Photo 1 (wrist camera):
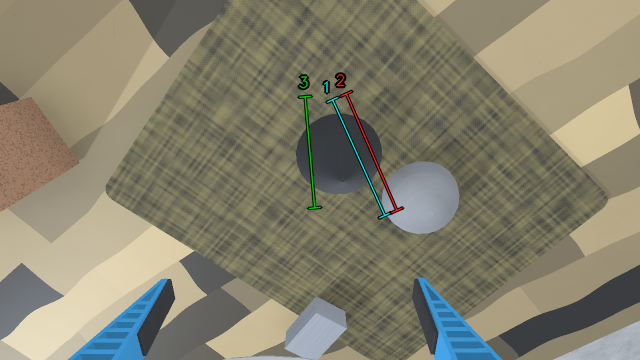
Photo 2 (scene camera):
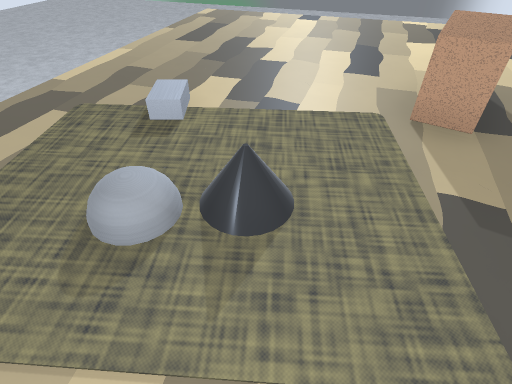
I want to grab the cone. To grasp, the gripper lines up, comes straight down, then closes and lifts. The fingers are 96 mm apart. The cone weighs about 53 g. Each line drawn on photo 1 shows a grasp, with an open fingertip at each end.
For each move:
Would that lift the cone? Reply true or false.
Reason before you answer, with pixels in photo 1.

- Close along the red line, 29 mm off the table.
Open fingertips: [346, 93] and [396, 210]
Way in: clear.
Between the pads: nothing. They close 6 mm to the side of it.
Answer: false
